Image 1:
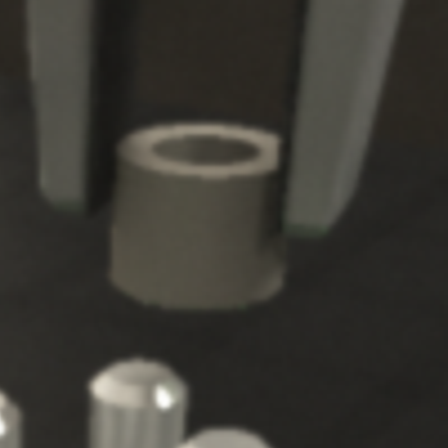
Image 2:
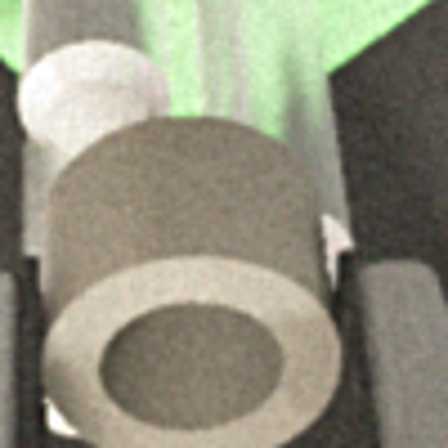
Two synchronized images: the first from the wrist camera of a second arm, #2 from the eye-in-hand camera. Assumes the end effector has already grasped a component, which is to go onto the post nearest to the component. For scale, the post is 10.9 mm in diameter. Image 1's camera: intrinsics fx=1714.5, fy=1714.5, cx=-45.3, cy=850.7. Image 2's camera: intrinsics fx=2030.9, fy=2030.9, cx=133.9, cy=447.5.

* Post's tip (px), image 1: [140, 373]
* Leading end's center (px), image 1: [195, 280]
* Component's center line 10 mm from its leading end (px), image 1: [203, 187]
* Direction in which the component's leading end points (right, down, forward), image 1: [0.00, 0.79, 0.61]
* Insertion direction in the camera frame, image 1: [0.00, 0.79, 0.61]
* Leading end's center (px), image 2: [182, 222]
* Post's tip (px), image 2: [96, 120]
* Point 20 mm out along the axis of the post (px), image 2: [101, 314]
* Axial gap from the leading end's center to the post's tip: 1.14 cm
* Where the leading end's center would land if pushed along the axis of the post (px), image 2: [175, 115]
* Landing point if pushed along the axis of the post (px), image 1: [187, 379]

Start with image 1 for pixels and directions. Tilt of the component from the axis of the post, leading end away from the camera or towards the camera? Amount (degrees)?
0 degrees

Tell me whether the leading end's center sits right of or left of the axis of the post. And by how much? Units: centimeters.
0.55 cm right

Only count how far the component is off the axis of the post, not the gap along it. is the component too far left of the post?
no

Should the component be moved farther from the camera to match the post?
Yes
